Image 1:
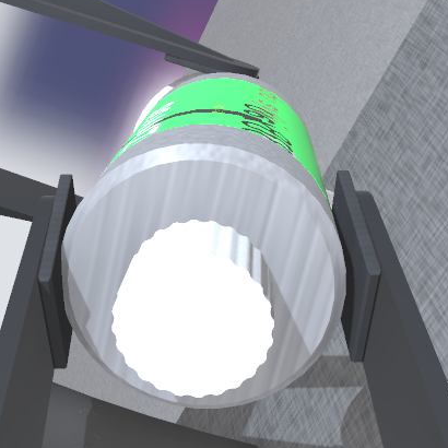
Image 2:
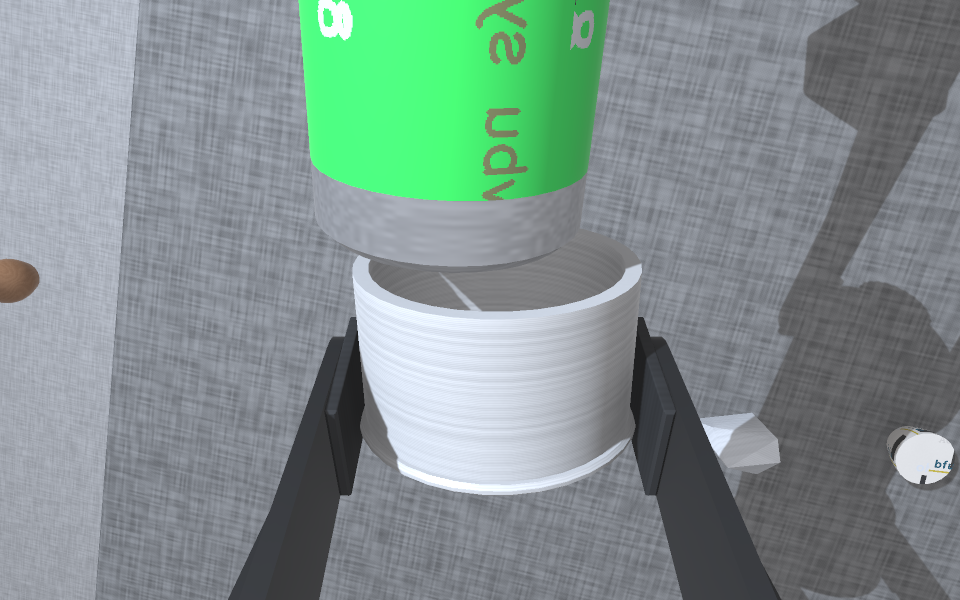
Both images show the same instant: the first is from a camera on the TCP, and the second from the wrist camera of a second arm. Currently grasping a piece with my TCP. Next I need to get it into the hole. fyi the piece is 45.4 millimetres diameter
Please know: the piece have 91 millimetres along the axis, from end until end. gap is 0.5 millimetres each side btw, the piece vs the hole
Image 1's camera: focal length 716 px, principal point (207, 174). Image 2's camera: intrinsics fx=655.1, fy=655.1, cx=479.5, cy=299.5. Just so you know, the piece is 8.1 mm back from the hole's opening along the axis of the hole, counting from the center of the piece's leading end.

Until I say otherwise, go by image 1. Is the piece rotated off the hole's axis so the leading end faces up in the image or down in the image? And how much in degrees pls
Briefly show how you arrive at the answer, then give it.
Leading end at (224, 158)
50 mm back along its center line: (211, 224)
If it were straight, that would be at (238, 216)
The difference has a component of 8.3 px down in the image
At about 4.93 px/mm, that's 8.3 / 4.93 = 1.7 mm
Its rear end leans asin(1.7 / 50) = 2° that way, so its leading end points up in the image
Answer: up, 2°
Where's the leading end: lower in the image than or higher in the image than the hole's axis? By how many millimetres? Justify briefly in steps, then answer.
Leading end at (224, 158), hole at (222, 182)
Gap along the axis ≈ 8.1 mm
Pushed straight in, it lands at (222, 151)
Its miss has a component of 30.5 px up in the image
Scale that way ≈ 3.56 px/mm
Offset = 30.5 / 3.56 = 8.6 mm
Answer: higher, 8.6 mm
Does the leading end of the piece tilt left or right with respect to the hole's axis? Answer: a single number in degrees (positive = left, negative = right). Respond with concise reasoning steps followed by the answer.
Leading end at (224, 158)
50 mm back along its center line: (211, 224)
If it were straight, that would be at (238, 216)
The difference has a component of 26.7 px left
At about 5.17 px/mm, that's 26.7 / 5.17 = 5.2 mm
Its rear end leans asin(5.2 / 50) = 6° that way, so its leading end points right
Answer: -6
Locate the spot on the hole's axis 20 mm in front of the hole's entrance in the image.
(226, 202)
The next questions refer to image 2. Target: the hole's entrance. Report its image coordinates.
(496, 259)
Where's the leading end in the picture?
(449, 220)
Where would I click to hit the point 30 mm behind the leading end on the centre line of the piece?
(454, 37)
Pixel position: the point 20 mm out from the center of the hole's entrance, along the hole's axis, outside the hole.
(495, 149)
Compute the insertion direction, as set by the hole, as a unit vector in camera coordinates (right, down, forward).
[0.01, 0.92, 0.39]
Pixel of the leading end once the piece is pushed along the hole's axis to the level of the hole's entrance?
(450, 264)
